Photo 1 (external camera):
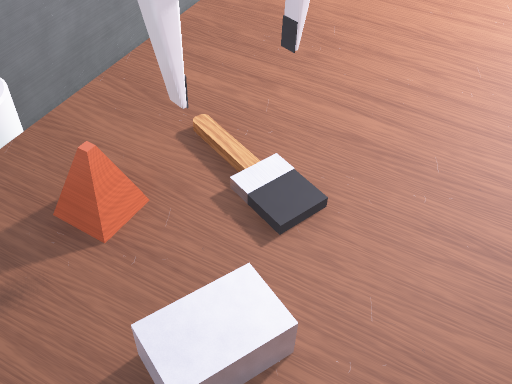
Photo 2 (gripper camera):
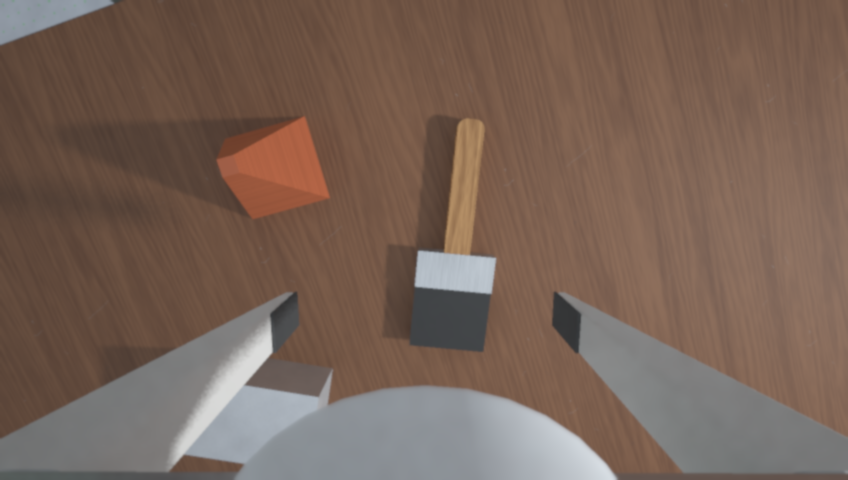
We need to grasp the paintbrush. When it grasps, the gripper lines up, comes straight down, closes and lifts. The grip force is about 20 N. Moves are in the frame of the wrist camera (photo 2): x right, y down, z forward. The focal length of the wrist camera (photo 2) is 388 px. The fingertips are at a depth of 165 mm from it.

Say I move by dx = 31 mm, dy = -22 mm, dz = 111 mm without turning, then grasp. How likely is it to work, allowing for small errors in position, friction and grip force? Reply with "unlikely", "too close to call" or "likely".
likely

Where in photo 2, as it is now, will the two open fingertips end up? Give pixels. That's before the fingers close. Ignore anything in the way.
(391, 250) and (543, 250)

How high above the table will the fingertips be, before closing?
8 mm

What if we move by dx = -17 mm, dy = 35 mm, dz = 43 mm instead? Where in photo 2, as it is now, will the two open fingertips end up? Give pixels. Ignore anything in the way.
(292, 359) and (493, 359)

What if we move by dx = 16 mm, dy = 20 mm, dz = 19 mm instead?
(344, 344) and (572, 344)

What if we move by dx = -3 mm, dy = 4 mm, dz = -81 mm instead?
(163, 393) and (663, 394)

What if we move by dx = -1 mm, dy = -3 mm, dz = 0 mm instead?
(296, 301) and (549, 301)

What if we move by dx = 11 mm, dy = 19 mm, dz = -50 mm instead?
(279, 401) and (644, 401)

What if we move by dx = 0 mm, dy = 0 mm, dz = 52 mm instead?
(328, 291) and (521, 292)

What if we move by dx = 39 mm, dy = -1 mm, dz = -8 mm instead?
(389, 310) and (656, 310)
